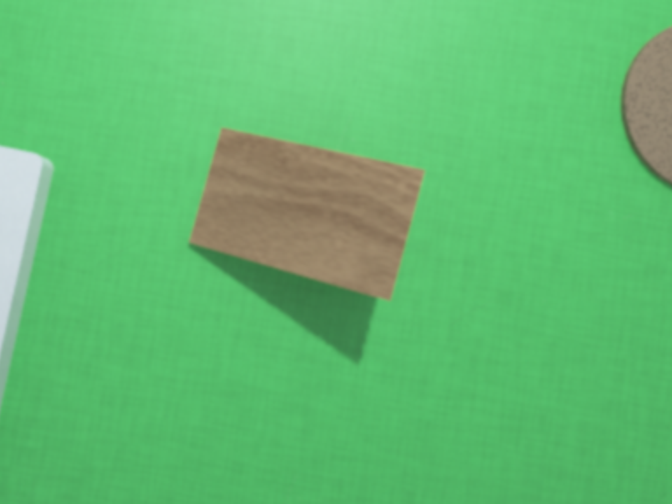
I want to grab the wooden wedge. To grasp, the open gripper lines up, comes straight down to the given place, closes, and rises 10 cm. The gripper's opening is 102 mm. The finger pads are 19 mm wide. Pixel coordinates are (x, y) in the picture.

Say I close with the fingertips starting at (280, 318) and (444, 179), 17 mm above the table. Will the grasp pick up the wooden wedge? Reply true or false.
false
